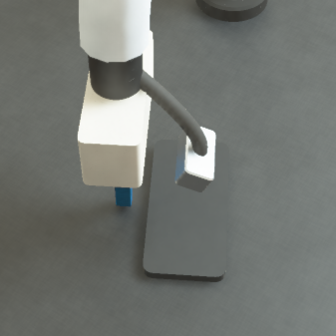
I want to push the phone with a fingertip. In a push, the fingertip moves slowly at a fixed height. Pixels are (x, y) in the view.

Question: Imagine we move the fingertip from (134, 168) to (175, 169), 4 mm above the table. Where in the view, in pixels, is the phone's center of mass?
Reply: (188, 206)

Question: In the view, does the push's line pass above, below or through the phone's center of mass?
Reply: Above it

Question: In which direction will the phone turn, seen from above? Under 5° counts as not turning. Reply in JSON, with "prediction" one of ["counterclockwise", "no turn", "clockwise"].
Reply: {"prediction": "clockwise"}
